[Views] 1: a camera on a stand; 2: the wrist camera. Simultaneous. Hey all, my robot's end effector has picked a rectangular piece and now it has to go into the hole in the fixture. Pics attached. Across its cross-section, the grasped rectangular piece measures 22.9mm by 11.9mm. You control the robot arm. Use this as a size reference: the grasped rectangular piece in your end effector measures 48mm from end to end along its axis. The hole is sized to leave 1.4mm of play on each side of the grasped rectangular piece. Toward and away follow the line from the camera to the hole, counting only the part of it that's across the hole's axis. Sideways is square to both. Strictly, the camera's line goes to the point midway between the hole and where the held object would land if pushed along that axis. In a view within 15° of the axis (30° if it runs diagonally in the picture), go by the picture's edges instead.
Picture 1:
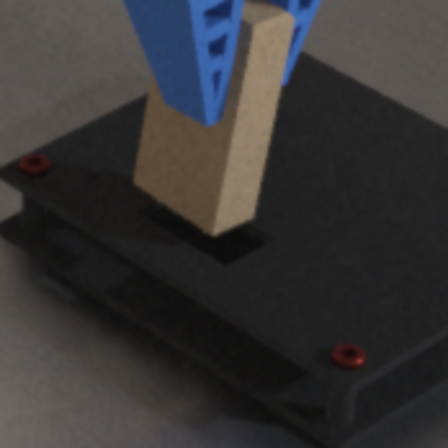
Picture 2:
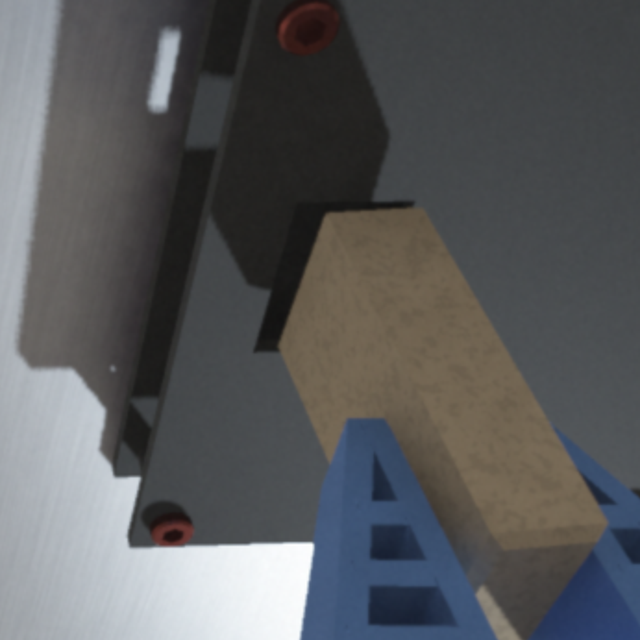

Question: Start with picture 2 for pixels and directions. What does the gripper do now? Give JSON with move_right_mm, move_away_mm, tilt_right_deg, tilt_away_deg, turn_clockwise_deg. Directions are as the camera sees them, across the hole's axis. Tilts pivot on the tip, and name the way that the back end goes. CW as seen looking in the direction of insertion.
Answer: {"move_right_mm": -1.8, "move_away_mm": 3.4, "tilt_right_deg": -3, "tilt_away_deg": -4, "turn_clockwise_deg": -1}
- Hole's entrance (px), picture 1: (204, 225)
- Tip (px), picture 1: (191, 205)
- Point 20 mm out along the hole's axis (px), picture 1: (212, 141)
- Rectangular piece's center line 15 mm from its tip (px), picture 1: (204, 141)
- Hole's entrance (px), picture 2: (330, 280)
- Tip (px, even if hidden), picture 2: (343, 273)
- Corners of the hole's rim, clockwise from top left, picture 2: (296, 202), (415, 200), (360, 350), (252, 352)
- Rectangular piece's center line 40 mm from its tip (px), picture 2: (479, 541)
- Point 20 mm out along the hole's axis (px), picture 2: (378, 395)
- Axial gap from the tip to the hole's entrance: 3.0 mm
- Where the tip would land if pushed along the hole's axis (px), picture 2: (336, 257)
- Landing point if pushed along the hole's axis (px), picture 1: (190, 217)
